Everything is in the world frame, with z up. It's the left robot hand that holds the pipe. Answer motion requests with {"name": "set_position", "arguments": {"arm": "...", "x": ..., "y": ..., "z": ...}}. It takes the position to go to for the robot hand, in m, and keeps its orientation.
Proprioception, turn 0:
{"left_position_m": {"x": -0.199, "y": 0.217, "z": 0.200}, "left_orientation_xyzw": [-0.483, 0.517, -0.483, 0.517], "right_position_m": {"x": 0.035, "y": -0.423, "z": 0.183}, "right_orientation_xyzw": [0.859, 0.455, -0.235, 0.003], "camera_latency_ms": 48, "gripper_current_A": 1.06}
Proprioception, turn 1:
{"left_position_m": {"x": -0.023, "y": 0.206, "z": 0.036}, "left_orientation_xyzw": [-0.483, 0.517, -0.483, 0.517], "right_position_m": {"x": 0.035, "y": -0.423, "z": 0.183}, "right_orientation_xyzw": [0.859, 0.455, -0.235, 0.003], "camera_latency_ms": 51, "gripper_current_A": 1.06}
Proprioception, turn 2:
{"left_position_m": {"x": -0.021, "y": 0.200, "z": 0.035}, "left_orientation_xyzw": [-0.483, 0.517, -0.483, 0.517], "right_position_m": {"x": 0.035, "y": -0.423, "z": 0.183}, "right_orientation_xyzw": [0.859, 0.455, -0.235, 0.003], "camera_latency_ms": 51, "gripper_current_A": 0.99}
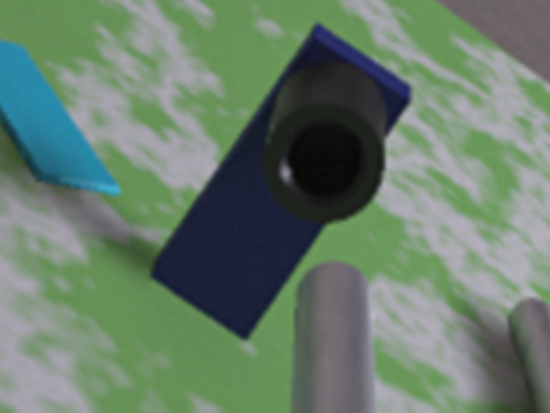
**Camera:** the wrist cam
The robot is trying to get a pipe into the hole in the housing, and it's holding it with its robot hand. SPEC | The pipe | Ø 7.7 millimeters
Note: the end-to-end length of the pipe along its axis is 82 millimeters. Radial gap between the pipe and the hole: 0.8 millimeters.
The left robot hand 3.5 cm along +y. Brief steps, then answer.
Now at {"x": -0.021, "y": 0.200, "z": 0.035}
Move by {"x": 0.000, "y": 0.035, "z": 0.000}
x: -0.021 + 0.000 = -0.021
y: 0.200 + 0.035 = 0.235
z: 0.035 + 0.000 = 0.035
Answer: {"name": "set_position", "arguments": {"arm": "left", "x": -0.021, "y": 0.235, "z": 0.035}}
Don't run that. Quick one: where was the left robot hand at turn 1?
{"x": -0.023, "y": 0.206, "z": 0.036}
